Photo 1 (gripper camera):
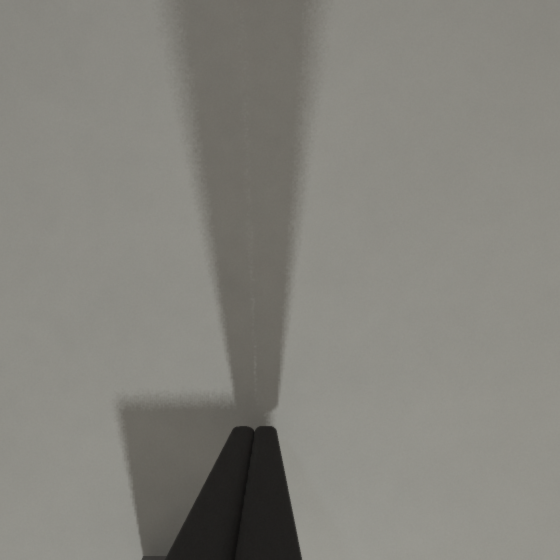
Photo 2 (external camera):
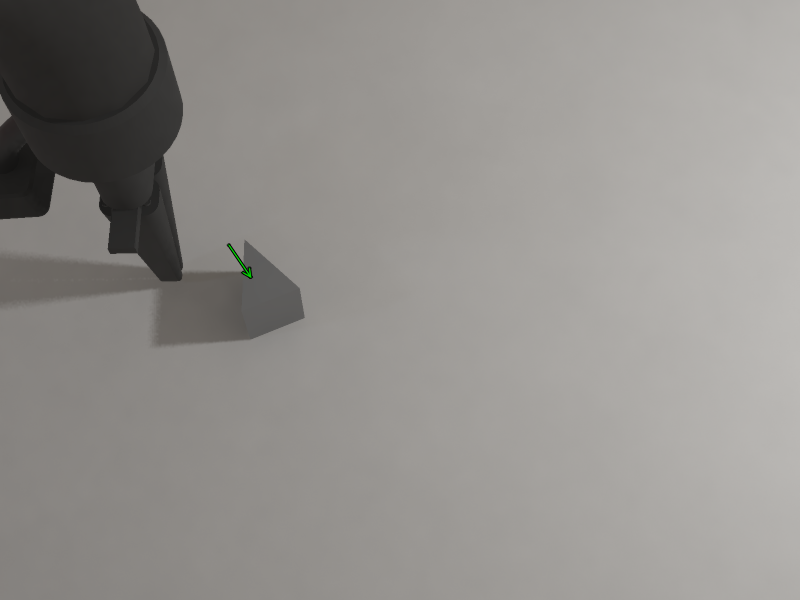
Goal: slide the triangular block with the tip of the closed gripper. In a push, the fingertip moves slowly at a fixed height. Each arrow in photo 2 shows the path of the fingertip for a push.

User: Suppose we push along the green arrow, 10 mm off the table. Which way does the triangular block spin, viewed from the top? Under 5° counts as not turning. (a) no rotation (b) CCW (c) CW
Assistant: c
